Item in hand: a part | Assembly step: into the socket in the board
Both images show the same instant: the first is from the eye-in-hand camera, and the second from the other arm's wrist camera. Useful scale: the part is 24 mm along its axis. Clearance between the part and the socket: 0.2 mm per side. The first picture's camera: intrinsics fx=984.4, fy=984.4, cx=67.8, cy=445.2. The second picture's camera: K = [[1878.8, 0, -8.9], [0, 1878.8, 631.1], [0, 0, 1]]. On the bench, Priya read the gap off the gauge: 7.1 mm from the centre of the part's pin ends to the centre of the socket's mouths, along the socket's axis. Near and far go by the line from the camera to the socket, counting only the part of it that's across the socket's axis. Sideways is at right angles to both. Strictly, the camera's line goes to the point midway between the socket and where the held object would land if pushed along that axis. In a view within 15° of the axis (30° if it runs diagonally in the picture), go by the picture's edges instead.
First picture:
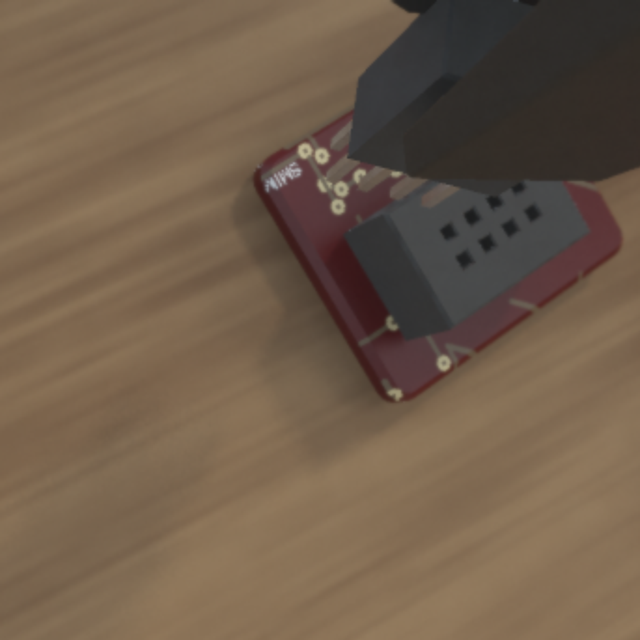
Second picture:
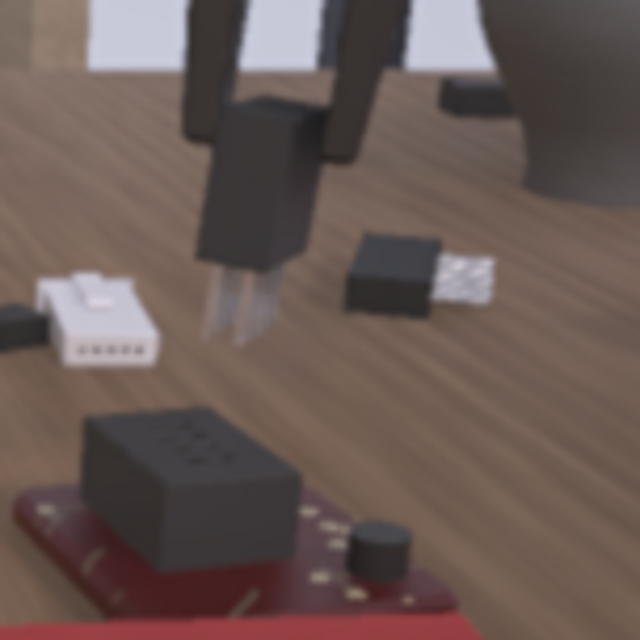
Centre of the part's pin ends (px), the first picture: [381, 173]
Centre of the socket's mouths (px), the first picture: [491, 222]
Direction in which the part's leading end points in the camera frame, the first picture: [-0.19, 0.12, 0.98]
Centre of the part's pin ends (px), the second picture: [238, 332]
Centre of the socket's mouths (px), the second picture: [189, 441]
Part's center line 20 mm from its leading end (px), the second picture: [270, 146]
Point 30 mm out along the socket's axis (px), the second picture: [212, 144]
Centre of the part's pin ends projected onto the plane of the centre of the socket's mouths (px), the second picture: [232, 394]
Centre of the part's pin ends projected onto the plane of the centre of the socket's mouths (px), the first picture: [346, 193]
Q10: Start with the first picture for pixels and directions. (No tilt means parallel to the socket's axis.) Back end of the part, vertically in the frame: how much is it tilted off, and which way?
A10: 5°, up
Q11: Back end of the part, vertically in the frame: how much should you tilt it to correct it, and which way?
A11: 5°, down
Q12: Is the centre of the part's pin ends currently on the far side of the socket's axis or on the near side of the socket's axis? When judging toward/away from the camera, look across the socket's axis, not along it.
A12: Near side
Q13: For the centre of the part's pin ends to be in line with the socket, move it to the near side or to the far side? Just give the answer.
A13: Far side
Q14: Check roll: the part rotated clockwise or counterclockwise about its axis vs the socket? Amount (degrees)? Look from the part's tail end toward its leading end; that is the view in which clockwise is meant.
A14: Clockwise, 44 deg
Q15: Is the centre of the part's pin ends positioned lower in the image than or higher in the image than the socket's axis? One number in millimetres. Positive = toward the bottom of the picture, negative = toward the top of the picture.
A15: -10
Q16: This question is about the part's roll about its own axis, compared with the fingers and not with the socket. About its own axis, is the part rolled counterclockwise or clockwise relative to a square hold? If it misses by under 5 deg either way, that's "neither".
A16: Clockwise
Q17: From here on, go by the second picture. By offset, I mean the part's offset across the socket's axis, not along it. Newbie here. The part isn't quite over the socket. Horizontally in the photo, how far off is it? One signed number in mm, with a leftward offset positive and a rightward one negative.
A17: -4 mm
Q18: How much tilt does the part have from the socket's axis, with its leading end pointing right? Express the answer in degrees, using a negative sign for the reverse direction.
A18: -5
